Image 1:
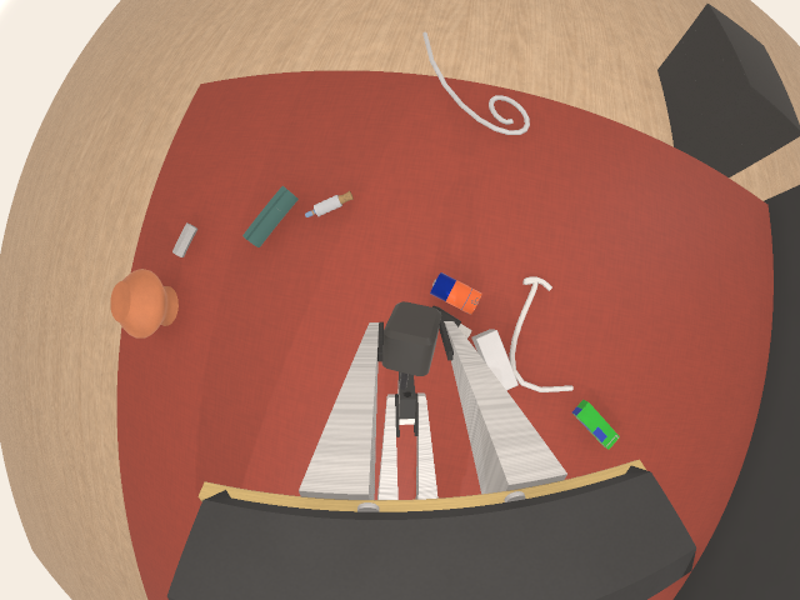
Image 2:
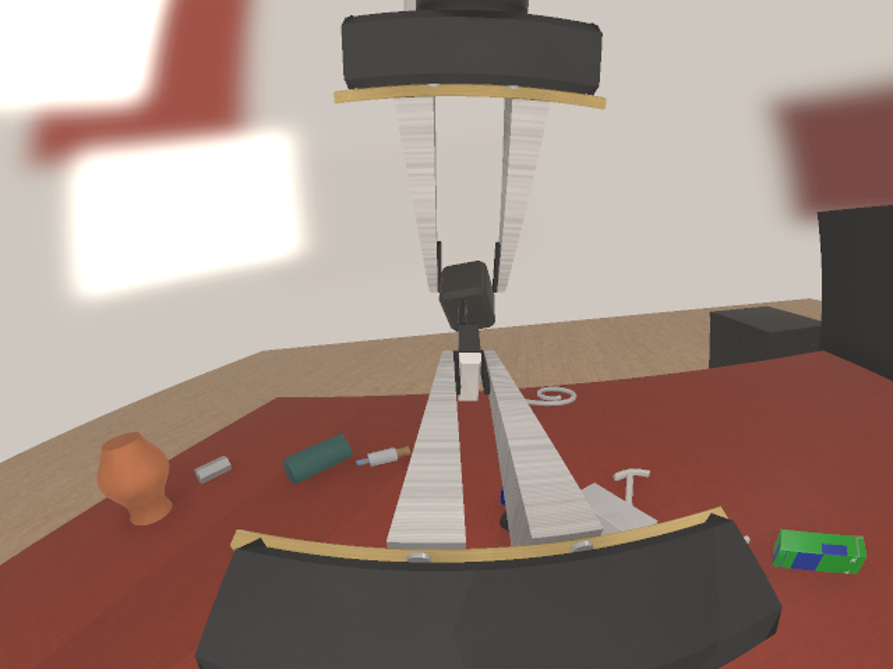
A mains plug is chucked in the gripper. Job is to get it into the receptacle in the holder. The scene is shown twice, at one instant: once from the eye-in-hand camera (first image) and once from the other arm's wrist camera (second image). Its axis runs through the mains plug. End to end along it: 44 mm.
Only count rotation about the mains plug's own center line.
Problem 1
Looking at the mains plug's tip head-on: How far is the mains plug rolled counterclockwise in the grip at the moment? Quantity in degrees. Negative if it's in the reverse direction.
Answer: 16

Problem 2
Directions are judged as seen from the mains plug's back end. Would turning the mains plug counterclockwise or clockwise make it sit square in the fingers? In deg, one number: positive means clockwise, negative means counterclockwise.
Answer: -16

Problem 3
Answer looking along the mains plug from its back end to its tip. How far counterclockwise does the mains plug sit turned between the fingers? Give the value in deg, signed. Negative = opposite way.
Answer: -16

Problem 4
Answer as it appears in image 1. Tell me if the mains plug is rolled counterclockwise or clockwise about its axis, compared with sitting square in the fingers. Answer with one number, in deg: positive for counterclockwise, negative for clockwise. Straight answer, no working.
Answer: -16
